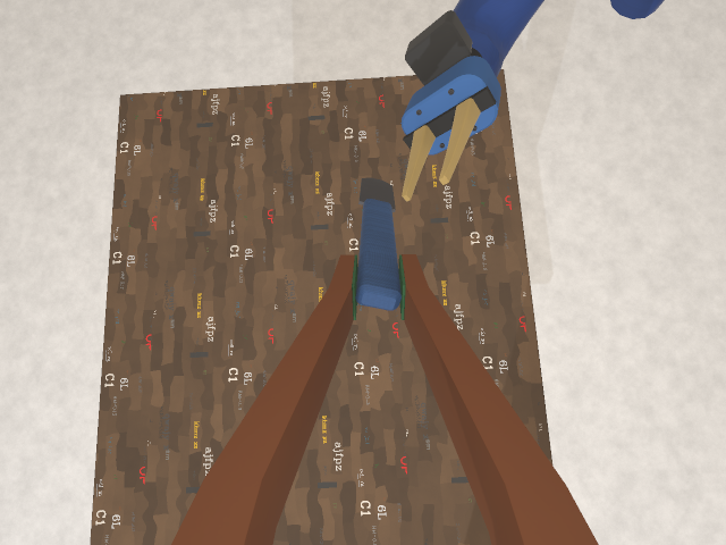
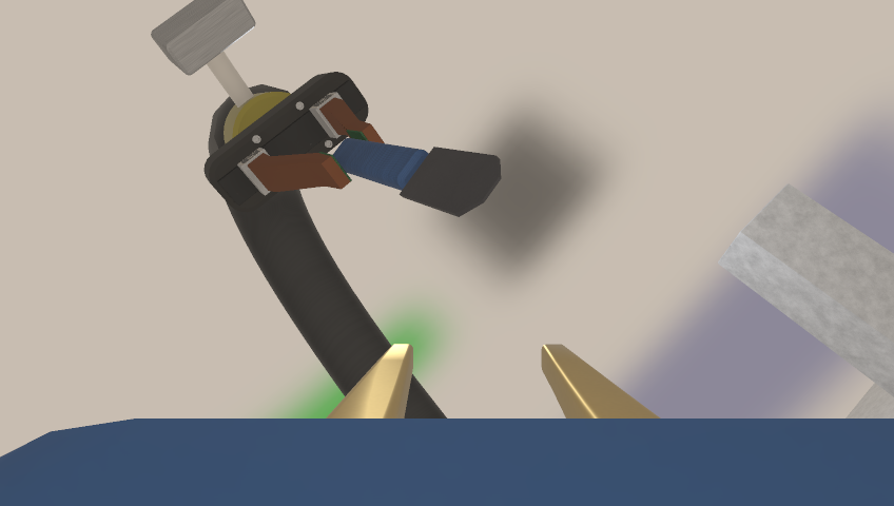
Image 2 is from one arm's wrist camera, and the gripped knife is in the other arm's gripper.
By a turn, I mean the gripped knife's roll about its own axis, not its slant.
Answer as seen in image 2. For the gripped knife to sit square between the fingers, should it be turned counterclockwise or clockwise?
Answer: Clockwise
